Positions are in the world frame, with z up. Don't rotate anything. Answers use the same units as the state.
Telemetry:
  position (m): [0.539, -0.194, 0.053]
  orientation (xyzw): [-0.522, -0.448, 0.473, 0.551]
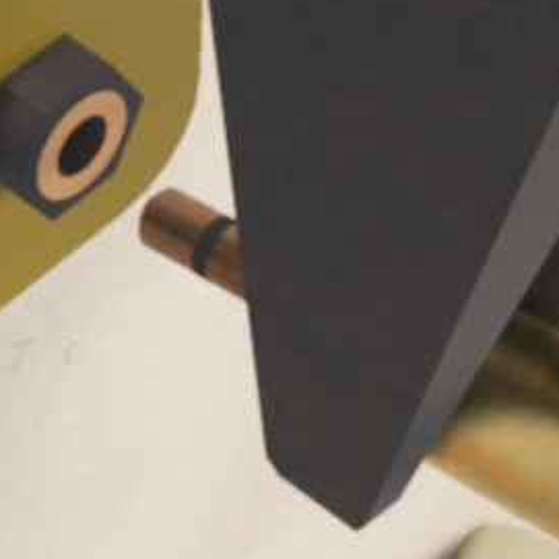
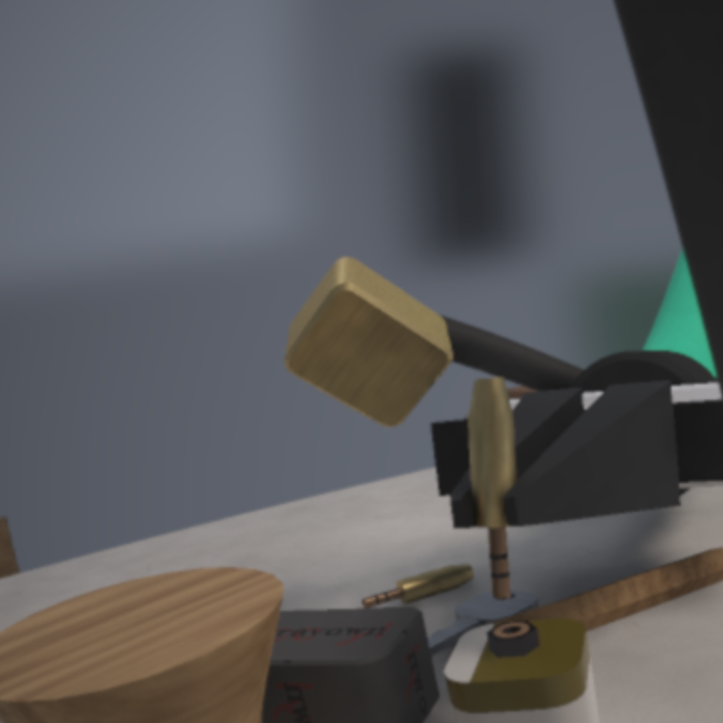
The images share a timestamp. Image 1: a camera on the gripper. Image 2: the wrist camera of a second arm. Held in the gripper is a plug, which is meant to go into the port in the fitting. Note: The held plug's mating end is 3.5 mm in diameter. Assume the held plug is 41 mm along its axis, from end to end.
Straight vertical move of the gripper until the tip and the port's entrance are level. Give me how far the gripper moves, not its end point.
[0.000, 0.000, -0.006]
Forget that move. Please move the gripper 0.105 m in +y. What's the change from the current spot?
[0.000, 0.105, 0.000]
